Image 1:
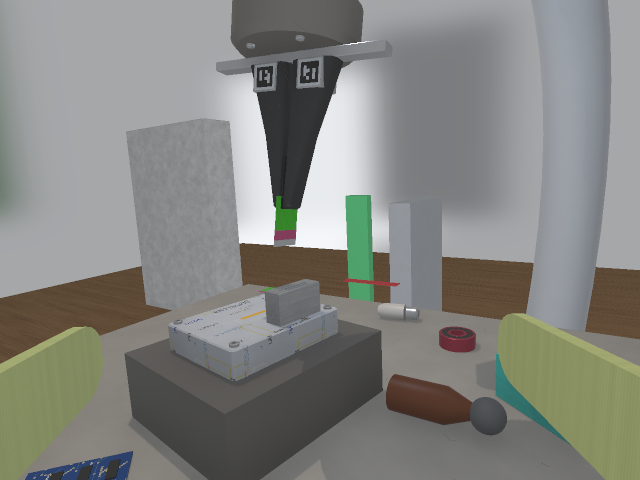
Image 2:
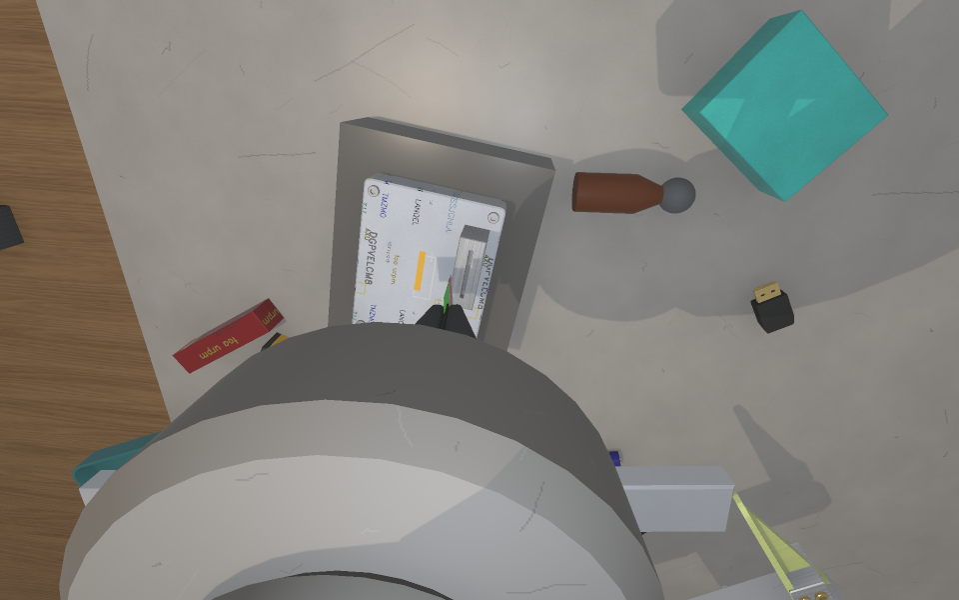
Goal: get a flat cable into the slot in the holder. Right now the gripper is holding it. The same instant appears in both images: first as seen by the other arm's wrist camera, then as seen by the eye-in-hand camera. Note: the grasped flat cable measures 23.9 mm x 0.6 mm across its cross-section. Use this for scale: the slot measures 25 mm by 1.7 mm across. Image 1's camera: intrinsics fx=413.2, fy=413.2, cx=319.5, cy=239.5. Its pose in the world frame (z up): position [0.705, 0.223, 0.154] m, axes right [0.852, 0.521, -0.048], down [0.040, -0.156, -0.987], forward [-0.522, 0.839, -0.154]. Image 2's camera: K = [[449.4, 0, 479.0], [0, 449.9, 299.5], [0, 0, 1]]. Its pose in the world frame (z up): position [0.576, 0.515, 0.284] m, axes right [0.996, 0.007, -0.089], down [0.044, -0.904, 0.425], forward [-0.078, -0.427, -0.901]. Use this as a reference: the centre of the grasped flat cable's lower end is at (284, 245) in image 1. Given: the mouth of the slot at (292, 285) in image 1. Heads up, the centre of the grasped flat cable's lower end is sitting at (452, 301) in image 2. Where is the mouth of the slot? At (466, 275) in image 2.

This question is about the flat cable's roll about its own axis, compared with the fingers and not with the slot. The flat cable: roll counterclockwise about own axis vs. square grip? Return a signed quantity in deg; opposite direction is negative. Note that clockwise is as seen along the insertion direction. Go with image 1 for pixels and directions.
0

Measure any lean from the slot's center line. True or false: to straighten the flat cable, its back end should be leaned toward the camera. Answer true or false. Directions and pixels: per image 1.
true

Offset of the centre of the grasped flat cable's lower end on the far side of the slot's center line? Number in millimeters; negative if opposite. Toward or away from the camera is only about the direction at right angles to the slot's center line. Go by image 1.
0

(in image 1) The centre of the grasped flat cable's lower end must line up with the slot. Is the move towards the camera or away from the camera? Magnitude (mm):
0 mm

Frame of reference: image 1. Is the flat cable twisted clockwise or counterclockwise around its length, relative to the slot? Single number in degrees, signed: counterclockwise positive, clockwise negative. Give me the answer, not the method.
13

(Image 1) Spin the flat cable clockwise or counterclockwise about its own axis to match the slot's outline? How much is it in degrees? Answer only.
Clockwise, 13°

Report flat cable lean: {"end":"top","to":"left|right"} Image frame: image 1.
{"end":"top","to":"right"}

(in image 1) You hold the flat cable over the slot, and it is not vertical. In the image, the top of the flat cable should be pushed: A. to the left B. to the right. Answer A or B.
A

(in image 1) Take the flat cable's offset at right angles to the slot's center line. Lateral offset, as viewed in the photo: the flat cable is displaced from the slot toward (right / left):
Left

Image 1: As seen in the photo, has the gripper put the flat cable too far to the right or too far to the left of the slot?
It has put it too far to the left.
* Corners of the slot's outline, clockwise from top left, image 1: (277, 290), (305, 281), (307, 281), (279, 290)
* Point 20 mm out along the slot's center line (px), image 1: (290, 255)
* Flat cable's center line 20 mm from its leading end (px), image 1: (286, 214)
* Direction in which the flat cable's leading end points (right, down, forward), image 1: [-0.07, 0.99, 0.10]
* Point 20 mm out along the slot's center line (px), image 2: (460, 292)
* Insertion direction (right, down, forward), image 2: [0.09, -0.42, 0.90]
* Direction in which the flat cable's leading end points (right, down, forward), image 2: [0.02, -0.33, 0.95]
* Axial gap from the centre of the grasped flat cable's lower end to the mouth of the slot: 26 mm
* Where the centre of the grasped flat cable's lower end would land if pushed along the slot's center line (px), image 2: (460, 278)
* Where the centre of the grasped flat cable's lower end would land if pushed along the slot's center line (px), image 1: (287, 286)

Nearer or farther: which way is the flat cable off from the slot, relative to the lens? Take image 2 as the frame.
Farther
